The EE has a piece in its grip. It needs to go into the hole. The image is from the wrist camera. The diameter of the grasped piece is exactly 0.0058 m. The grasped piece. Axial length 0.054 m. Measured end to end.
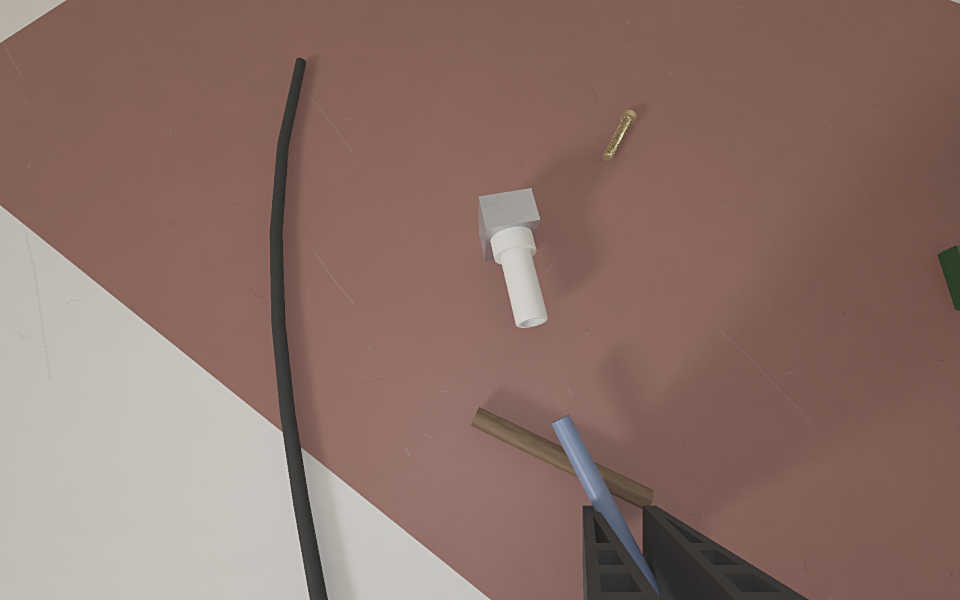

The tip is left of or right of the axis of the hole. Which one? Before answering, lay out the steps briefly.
Tip at (560, 419), hole at (532, 322)
Gap along the axis ≈ 29.5 mm
Pushed straight in, it lands at (535, 322)
Its miss has a component of 3.6 px right
Scale that way ≈ 3.24 px/mm
Offset = 3.6 / 3.24 = 1.1 mm
=> Right
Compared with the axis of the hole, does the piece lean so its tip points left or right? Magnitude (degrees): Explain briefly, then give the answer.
Tip at (560, 419)
30 mm back along its center line: (614, 525)
If it were straight, that would be at (589, 537)
The difference has a component of 27.8 px right
At about 3.85 px/mm, that's 27.8 / 3.85 = 7.2 mm
Its tail end leans asin(7.2 / 30) = 14° that way, so its tip points left
=> Left, 14°
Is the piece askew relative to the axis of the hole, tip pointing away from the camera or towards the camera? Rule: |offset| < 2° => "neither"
Towards
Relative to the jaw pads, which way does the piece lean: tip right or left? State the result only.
Left
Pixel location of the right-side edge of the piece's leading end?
(569, 414)
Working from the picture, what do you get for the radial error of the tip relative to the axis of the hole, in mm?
1.1 mm
